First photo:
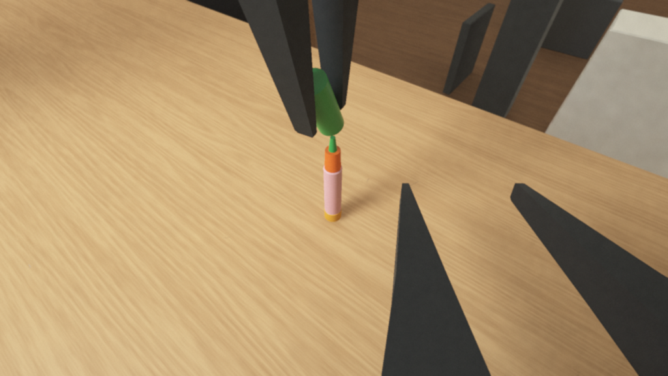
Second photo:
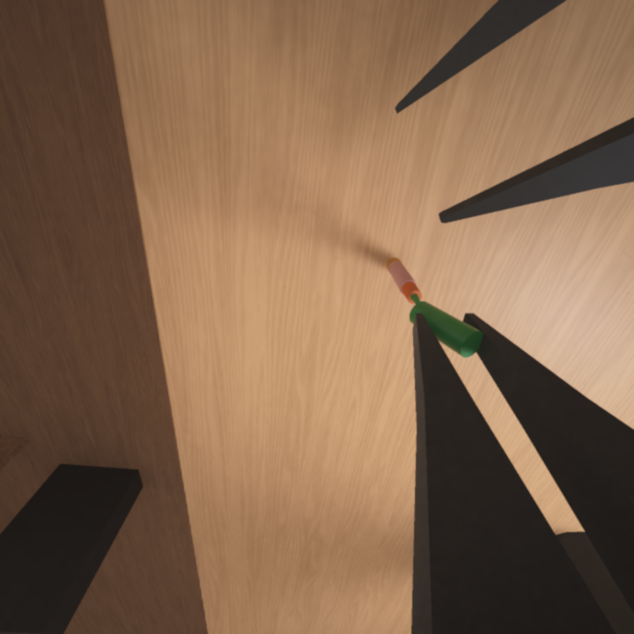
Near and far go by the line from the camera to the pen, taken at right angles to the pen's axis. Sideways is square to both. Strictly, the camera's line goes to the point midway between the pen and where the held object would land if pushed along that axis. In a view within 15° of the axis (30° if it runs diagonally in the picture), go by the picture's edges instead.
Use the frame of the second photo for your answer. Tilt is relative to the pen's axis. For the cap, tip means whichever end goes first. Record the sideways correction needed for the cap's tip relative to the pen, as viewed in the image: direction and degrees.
Right, 21°
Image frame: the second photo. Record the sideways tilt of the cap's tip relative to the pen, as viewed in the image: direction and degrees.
Left, 21°
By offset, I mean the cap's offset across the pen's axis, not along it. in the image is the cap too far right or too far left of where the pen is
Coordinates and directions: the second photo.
too far left
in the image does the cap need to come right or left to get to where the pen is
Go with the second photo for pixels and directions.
right
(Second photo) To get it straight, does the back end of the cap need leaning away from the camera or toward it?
Toward the camera
